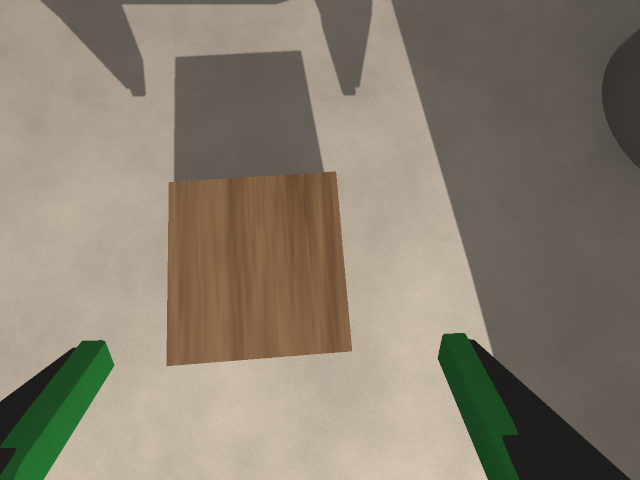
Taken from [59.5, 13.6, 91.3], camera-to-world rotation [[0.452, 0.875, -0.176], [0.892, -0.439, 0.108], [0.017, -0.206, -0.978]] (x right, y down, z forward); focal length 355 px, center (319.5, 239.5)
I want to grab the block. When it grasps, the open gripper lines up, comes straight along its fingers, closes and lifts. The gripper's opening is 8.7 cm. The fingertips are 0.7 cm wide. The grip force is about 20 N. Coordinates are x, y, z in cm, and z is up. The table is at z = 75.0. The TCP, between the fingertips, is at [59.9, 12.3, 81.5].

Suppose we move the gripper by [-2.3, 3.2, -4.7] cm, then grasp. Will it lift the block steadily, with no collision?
No.

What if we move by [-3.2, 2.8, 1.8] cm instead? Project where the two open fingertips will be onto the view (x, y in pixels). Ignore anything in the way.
[132, 179] and [493, 175]

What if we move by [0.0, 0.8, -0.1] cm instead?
[141, 338] and [462, 331]

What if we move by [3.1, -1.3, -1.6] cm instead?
[137, 468] and [436, 460]

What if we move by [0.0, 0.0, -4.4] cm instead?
[175, 340] and [399, 336]

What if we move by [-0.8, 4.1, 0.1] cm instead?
[241, 254] and [551, 250]

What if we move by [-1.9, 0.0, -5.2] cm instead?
[165, 297] and [373, 294]

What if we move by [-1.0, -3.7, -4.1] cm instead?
[69, 362] and [304, 357]
